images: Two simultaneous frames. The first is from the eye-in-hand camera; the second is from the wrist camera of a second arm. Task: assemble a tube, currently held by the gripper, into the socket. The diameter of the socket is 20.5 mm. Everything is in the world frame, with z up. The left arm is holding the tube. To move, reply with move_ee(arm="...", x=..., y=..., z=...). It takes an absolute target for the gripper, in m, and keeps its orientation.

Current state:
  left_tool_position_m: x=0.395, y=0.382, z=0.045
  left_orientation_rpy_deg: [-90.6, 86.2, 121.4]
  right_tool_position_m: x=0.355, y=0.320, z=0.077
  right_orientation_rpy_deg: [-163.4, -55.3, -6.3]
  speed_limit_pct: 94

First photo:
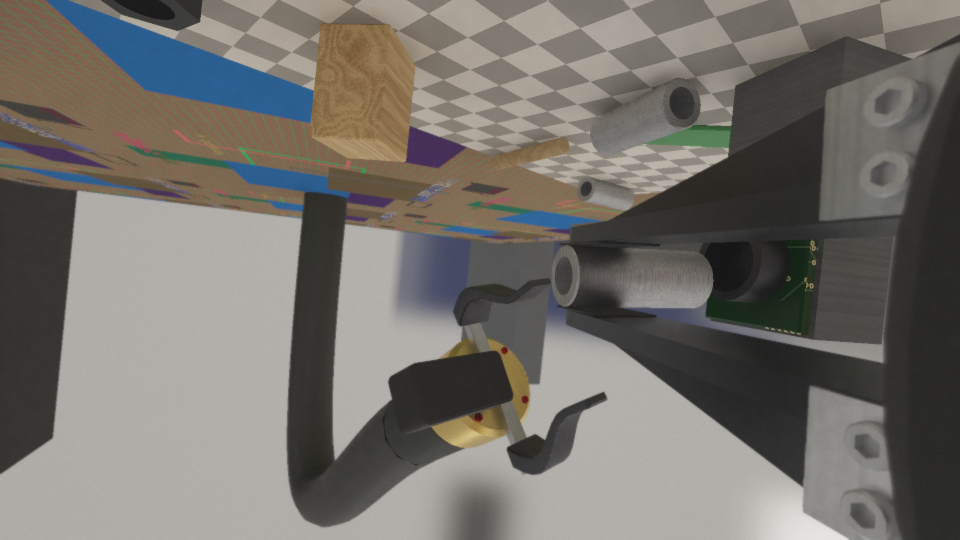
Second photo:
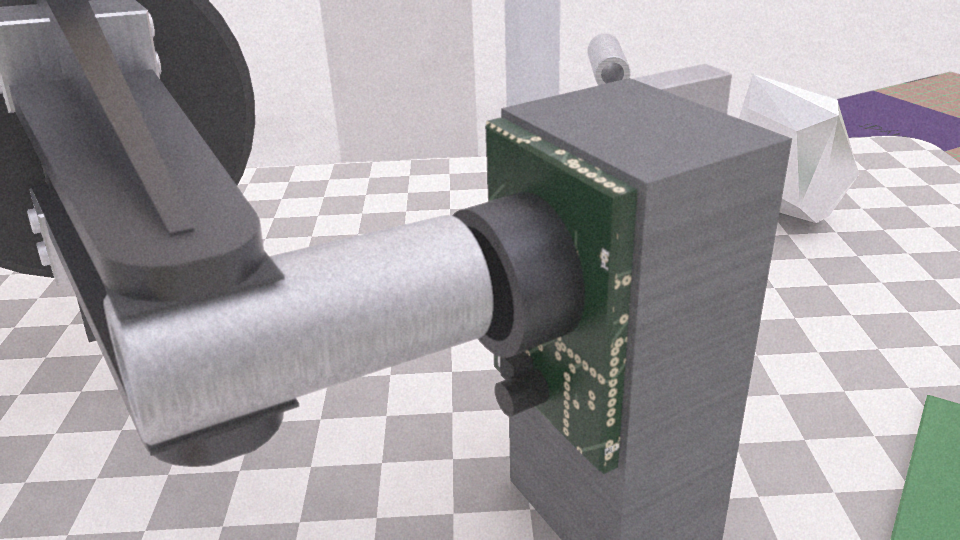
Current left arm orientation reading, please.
[-90.6, 86.2, 121.4]
